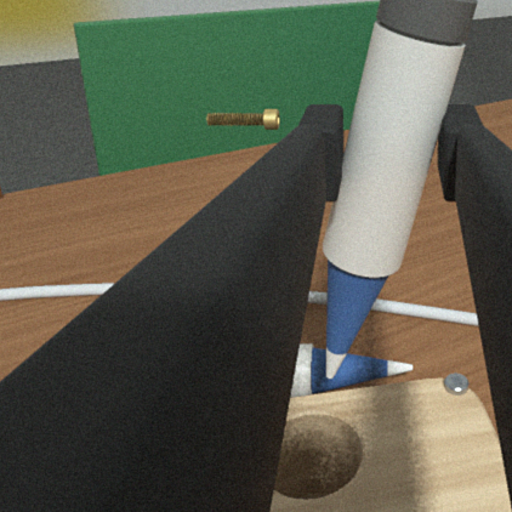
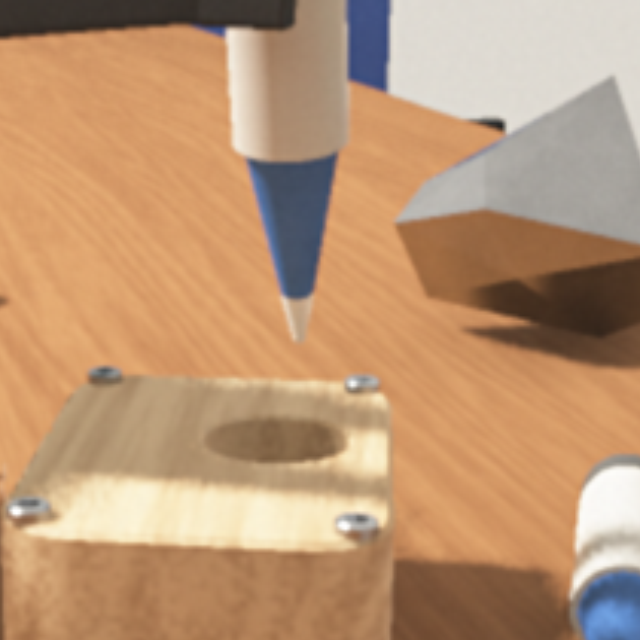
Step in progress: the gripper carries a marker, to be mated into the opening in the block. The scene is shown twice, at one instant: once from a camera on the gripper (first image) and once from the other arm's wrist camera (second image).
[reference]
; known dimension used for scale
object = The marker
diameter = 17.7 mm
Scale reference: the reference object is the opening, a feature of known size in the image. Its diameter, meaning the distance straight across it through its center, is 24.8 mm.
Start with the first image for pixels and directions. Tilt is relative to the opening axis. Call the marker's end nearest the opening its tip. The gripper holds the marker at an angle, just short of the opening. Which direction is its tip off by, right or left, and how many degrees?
Left, 13 degrees
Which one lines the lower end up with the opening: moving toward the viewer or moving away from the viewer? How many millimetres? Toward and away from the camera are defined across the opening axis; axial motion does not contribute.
Toward, 4 mm
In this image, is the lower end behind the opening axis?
Yes
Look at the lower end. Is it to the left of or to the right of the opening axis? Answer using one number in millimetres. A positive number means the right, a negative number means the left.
5
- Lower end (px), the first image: [329, 375]
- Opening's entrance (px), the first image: [311, 451]
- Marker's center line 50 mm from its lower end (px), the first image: [378, 191]
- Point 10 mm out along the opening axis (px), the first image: [310, 419]
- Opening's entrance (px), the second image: [276, 438]
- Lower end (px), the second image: [299, 340]
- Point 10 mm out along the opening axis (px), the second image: [277, 381]
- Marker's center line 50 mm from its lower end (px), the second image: [287, 44]
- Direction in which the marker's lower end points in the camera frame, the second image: [0.08, 0.89, 0.45]
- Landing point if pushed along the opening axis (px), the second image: [297, 449]
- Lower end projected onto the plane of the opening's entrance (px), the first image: [331, 435]
